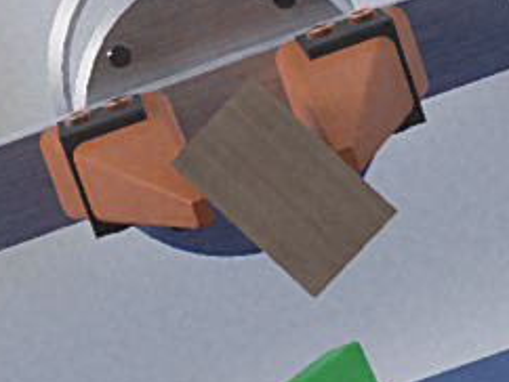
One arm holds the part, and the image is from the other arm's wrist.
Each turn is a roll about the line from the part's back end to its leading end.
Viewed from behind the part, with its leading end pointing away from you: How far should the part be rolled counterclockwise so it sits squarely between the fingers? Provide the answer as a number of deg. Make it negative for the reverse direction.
27
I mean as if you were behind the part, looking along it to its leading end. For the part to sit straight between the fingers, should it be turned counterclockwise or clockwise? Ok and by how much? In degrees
counterclockwise, 27°
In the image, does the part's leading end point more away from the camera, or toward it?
toward
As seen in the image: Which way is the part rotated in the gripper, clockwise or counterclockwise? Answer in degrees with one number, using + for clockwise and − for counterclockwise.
-27
